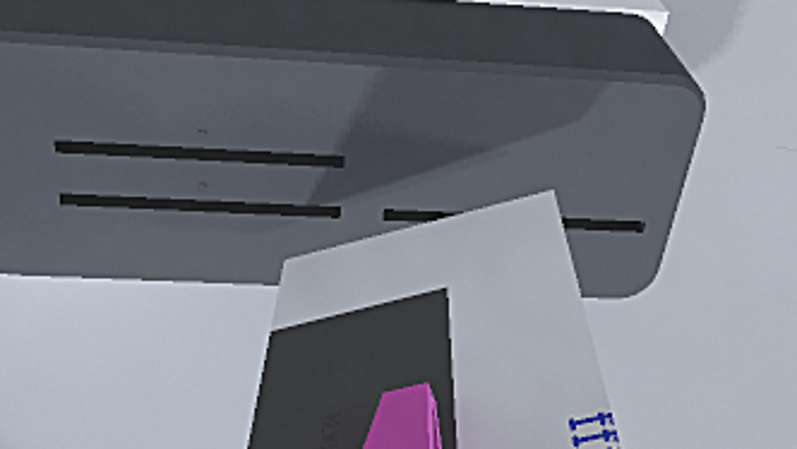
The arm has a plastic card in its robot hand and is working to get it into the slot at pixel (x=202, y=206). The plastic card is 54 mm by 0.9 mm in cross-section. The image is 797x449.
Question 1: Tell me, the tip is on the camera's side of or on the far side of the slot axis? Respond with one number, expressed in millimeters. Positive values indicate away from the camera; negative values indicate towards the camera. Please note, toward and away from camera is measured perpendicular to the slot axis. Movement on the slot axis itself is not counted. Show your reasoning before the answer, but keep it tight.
Tip at [416, 227], slot at [202, 206]
Gap along the axis ≈ 12.9 mm
Pushed straight in, it lands at [410, 194]
Its miss has a component of 6.0 px towards the camera
Scale that way ≈ 4.39 px/mm
Offset = 6.0 / 4.39 = 1.4 mm
=> -1.4
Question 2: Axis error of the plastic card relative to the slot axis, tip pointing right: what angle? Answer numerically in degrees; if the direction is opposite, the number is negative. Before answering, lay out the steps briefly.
Tip at [416, 227]
50 mm back along its center line: [418, 374]
If it were straight, that would be at [447, 389]
The difference has a component of 29.7 px left
At about 6.37 px/mm, that's 29.7 / 6.37 = 4.7 mm
Its rear end leans asin(4.7 / 50) = 5° that way, so its tip points right
=> 5
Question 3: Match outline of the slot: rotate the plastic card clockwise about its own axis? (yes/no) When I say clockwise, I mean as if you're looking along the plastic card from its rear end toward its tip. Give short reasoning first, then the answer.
Across its tip, its midline runs from [291, 259] to [546, 193]
Matched to the slot, that would run from [284, 214] to [547, 239]
So it's rolled about 22° counterclockwise
=> Yes
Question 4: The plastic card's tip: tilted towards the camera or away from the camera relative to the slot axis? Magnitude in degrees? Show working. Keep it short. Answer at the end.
Tip at [416, 227]
50 mm back along its center line: [418, 374]
If it were straight, that would be at [447, 389]
The difference has a component of 14.9 px towards the camera
At about 5.02 px/mm, that's 14.9 / 5.02 = 3.0 mm
Its rear end leans asin(3.0 / 50) = 3° that way, so its tip points away from the camera
=> Away, 3°
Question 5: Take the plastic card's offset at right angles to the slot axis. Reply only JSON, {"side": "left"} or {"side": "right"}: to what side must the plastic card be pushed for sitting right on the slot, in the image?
{"side": "left"}
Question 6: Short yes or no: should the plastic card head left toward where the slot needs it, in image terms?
Yes
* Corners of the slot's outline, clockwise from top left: [59, 193], [341, 206], [340, 218], [60, 205]
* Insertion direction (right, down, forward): [-0.08, -0.61, 0.79]
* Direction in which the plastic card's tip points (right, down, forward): [0.02, -0.57, 0.82]
